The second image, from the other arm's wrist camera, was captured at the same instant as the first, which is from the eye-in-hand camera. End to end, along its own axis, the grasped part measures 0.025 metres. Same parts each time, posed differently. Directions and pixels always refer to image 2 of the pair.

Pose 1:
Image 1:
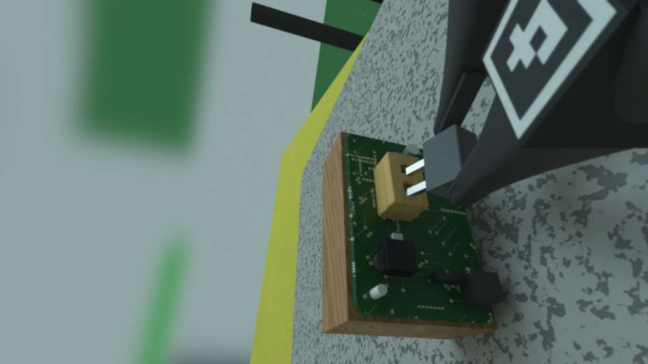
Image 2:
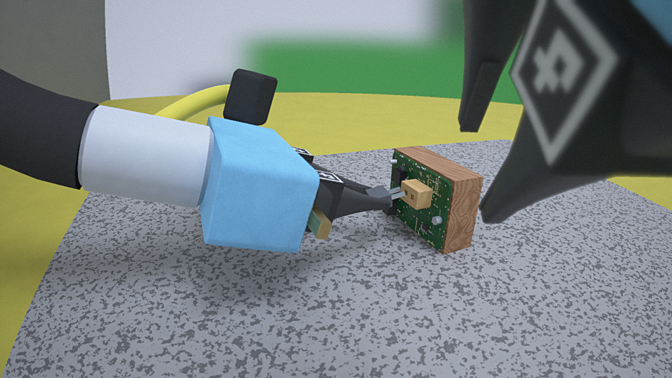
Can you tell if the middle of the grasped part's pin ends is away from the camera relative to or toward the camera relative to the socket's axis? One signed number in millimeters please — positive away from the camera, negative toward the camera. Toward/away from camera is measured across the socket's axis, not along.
3.0
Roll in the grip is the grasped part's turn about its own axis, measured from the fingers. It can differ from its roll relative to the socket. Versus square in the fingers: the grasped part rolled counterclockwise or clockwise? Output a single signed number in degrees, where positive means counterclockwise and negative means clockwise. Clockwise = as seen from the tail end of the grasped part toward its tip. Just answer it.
1.0
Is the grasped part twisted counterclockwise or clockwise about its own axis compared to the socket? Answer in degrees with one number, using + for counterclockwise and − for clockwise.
0.0
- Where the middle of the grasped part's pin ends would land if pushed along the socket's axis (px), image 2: (405, 190)

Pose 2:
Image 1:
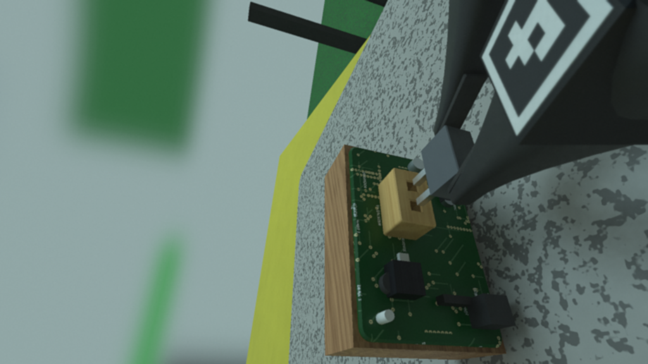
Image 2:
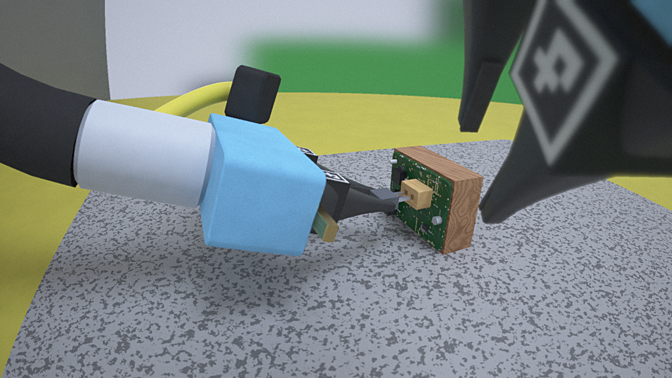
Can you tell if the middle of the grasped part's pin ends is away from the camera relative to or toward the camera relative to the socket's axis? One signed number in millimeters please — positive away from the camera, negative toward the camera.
0.0
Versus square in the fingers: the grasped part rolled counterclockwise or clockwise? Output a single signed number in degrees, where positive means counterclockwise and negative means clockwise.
0.0
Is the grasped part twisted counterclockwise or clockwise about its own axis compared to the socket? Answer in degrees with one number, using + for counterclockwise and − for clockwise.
0.0
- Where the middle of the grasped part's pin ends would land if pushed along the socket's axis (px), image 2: (408, 195)
